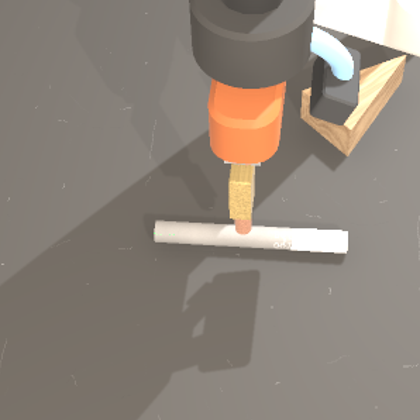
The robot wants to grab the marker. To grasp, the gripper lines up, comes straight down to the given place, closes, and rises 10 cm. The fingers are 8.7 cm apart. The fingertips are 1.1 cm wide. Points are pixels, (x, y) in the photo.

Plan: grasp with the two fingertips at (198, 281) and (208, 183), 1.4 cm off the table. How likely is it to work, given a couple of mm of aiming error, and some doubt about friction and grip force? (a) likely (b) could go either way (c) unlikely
c
